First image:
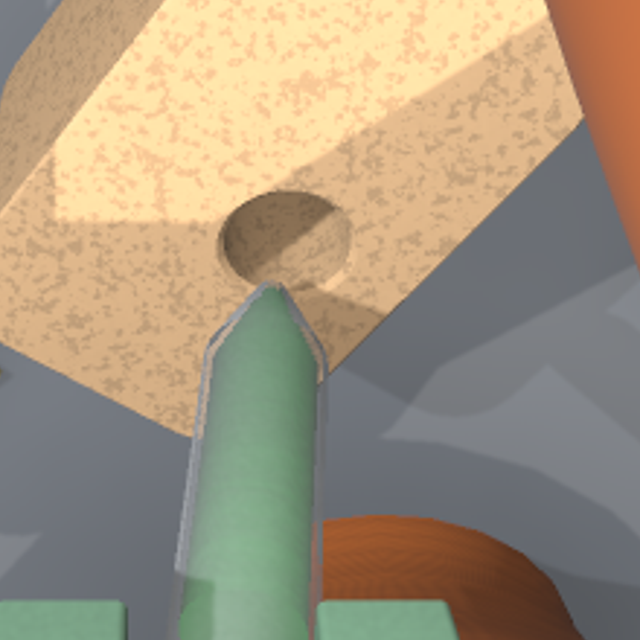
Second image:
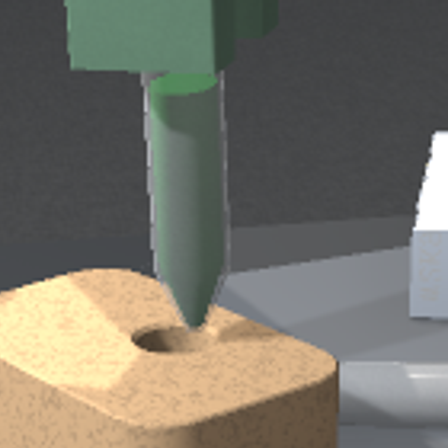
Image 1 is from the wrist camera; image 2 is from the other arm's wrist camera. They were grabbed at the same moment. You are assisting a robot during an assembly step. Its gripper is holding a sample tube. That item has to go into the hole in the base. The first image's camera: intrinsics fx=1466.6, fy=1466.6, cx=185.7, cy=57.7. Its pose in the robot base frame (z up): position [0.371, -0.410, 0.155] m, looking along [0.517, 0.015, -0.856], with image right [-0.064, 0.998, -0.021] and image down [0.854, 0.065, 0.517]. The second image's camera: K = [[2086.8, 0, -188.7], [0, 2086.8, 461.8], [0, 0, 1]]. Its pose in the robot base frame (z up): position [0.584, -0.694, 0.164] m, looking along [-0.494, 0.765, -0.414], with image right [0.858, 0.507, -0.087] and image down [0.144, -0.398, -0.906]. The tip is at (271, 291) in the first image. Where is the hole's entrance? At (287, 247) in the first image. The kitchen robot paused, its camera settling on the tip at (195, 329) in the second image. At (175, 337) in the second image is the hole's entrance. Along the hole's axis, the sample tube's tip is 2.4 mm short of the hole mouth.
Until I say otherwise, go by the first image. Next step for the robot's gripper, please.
Tilt the sample tube's back end 5° right, pivoting on its tip. Move the sample tube 1.8 mm right and 3.6 mm toward the camera. Then push it straight in.
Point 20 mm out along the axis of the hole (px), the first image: (296, 386)
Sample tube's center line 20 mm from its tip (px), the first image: (259, 433)
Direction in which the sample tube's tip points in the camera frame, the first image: [0.10, -0.51, 0.86]
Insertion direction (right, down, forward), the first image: [0.02, -0.52, 0.86]
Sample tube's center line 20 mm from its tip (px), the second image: (189, 213)
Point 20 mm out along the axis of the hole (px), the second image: (173, 220)
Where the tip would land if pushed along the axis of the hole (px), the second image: (195, 342)
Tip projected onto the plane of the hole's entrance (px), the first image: (271, 276)

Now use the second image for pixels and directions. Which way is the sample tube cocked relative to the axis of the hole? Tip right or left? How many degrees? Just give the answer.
2° right

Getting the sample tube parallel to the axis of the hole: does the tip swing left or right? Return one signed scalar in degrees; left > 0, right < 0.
2

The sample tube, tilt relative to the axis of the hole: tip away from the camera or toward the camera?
Away

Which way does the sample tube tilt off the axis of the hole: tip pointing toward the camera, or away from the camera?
Away
